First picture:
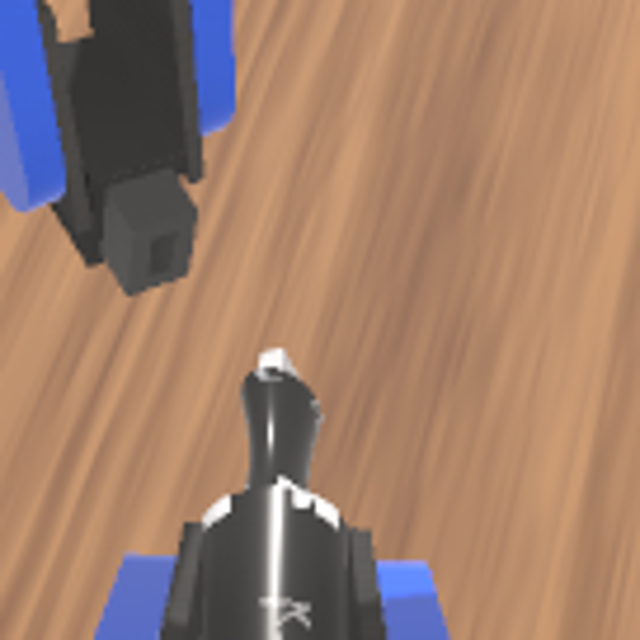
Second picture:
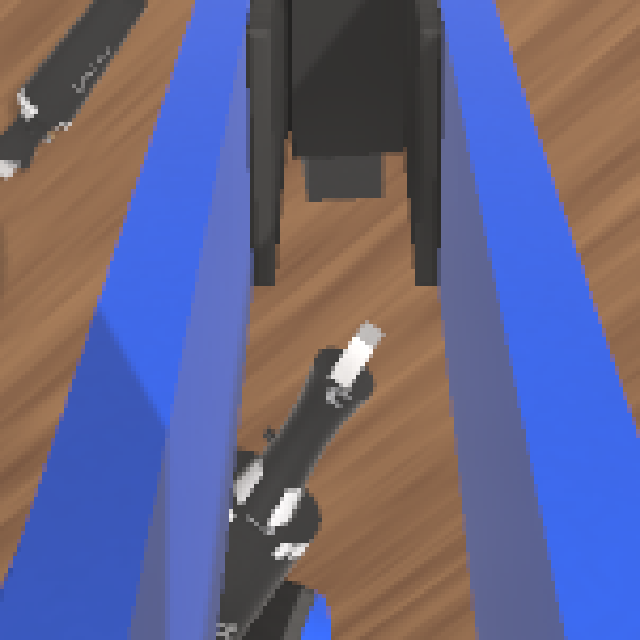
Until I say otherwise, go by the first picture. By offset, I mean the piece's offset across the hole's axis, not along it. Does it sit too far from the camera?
No.
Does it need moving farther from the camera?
Yes.
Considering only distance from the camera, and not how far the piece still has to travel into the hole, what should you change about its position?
Move it farther from the camera
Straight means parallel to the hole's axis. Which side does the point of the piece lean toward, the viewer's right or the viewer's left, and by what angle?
The viewer's right, 24°
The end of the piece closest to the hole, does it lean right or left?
It leans right.
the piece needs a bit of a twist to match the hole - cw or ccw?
cw
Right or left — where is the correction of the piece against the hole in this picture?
Left
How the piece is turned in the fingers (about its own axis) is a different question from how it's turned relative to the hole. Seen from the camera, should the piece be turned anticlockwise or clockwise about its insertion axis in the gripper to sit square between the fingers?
Clockwise
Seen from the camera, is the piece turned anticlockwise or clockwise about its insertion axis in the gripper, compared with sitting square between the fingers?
Anticlockwise
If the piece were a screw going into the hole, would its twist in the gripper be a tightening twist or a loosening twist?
It would be a loosening twist of 22 degrees.
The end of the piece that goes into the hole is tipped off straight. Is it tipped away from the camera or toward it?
away
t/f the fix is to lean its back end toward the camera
false
